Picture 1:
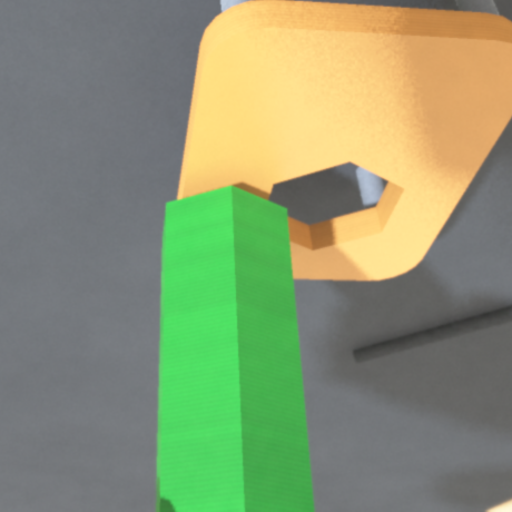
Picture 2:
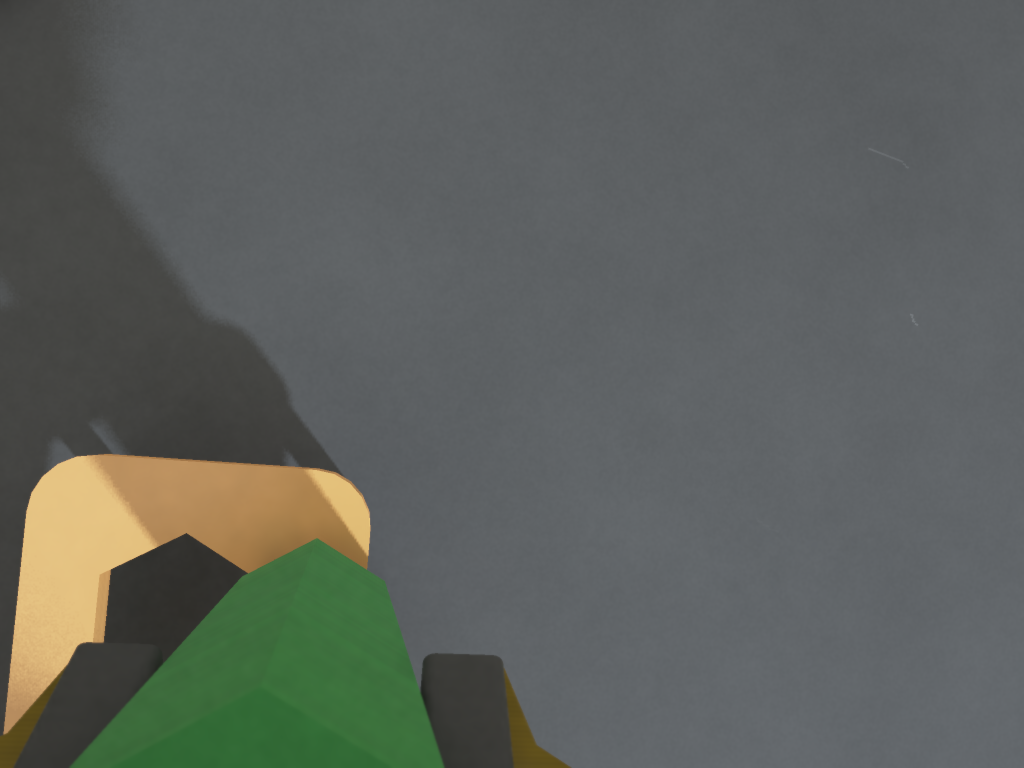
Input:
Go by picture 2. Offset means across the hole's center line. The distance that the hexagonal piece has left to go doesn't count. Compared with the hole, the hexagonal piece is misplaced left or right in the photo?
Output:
Right
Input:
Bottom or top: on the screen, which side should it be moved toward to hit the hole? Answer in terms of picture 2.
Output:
bottom
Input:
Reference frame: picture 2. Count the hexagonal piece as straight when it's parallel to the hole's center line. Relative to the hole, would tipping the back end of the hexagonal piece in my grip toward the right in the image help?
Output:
No
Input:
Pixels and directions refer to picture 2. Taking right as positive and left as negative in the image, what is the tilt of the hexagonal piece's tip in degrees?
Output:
-2°
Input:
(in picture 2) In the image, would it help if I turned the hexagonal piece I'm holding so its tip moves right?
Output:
Yes
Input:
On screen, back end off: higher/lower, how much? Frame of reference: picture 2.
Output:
Higher, 2°
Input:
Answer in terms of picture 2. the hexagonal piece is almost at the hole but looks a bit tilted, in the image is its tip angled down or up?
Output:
its tip is angled down.
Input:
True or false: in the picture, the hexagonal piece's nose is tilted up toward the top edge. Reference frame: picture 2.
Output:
False
